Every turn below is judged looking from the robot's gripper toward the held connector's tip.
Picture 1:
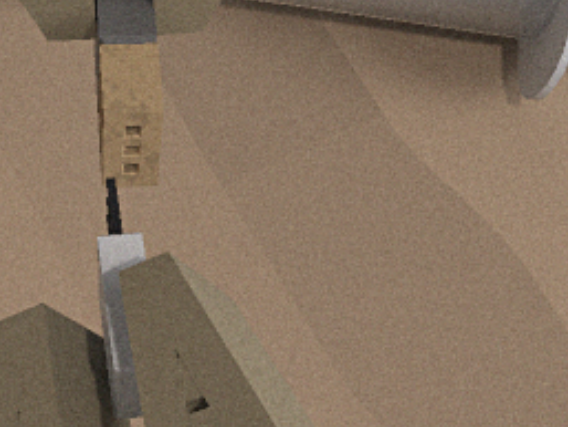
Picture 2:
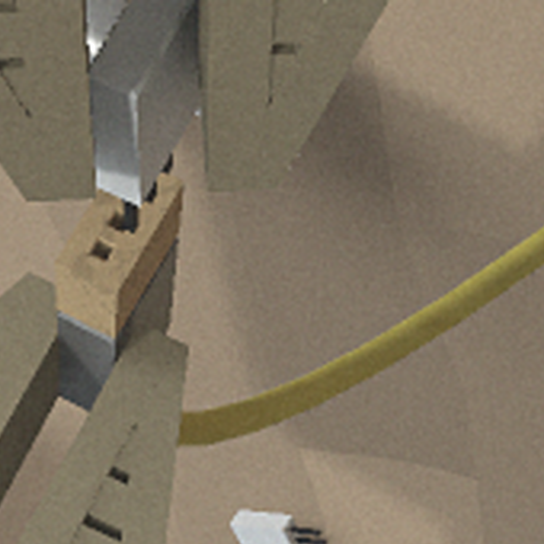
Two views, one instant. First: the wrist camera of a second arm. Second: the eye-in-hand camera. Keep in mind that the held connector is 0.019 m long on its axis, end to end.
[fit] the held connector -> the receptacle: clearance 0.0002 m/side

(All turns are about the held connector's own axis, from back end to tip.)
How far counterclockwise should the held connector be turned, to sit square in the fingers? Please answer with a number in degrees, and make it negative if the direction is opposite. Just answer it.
+31
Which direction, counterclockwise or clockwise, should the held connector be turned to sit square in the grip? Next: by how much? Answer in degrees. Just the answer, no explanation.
Counterclockwise, 31°
